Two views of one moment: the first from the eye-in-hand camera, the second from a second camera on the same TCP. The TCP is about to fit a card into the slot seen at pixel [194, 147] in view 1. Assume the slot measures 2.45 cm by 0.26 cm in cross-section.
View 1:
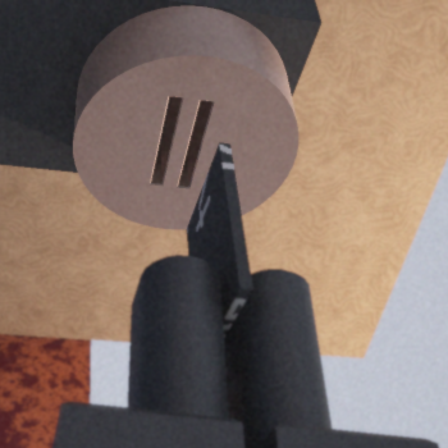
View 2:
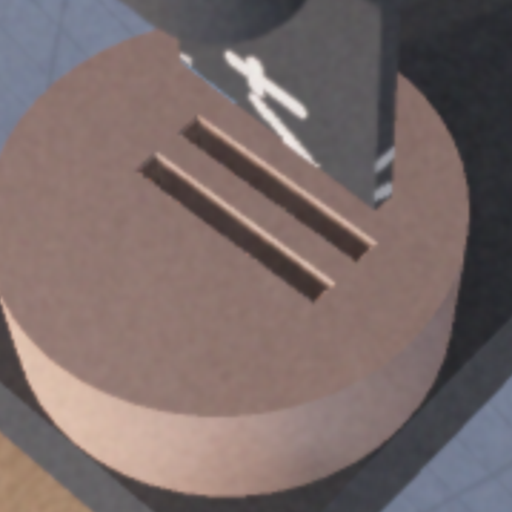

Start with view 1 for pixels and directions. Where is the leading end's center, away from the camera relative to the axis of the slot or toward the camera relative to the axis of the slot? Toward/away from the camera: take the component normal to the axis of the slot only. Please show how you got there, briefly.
View 1: leading end at [206, 189], slot at [194, 147]
View 2: leading end at [283, 128], slot at [232, 225]
Let g be the gap along the axis, d the offset away from view 1's camera, and s the offset to the right in view 1
s ≈ 1.8 mm
In view 1 it looks 8.1 mm out along the axis: 0.66 g + 0.75 d - 0.01 s = 8.1
In view 2 it looks 5.1 mm across the axis (right is positive): -0.86 d - 0.51 s = 5.1
Solving: g = 20.3 mm, d = -7.0 mm
Final answer: Toward
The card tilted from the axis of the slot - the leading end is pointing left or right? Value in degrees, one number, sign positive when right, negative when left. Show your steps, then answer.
Leading end at [206, 189]
30 mm back along its center line: [222, 319]
If it were straight, that would be at [218, 318]
The difference has a component of 4.2 px right
At about 6.01 px/mm, that's 4.2 / 6.01 = 0.7 mm
Its tail end leans asin(0.7 / 30) = 1° that way, so its leading end points left
Final answer: -1
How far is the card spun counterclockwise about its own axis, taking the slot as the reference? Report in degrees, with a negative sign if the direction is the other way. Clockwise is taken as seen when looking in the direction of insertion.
-3
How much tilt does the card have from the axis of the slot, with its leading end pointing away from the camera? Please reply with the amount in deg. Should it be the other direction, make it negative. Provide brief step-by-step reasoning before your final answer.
If it were straight, the card would be seen about 45° from end-on
It's seen about 46° from end-on
Its tail end leans 46 - 45 = 1° away from the camera, so its leading end points toward the camera
Final answer: -1
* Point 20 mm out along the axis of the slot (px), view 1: [199, 214]
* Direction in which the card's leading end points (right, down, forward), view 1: [-0.05, -0.83, 0.56]
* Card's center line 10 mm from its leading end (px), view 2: [278, 47]
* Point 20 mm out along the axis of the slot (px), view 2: [222, 88]
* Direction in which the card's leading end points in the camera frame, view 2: [0.07, 0.40, 0.91]
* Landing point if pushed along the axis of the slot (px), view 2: [286, 262]
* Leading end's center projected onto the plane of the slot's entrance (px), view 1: [200, 121]
